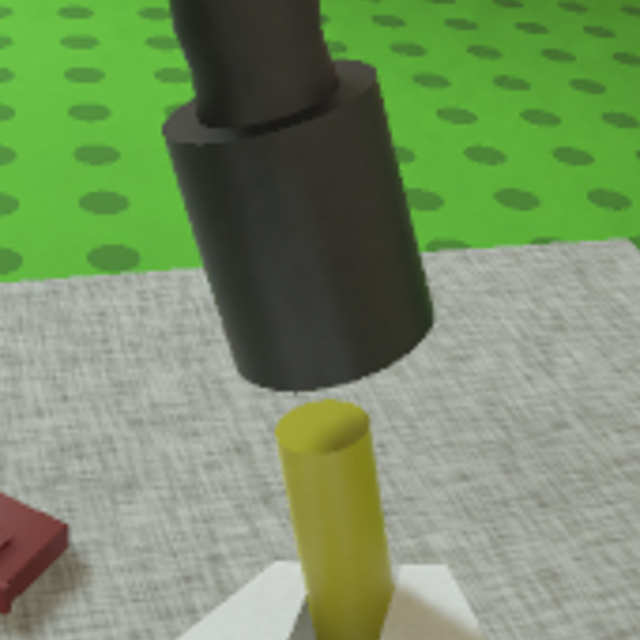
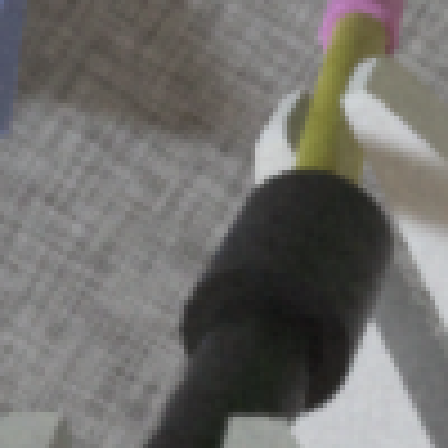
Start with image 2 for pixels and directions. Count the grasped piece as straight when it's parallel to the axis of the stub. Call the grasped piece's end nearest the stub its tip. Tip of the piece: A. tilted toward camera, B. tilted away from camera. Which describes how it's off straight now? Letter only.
A
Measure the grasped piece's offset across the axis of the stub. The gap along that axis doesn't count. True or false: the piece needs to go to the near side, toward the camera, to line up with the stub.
False
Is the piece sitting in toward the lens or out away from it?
in
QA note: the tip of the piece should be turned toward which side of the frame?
Left
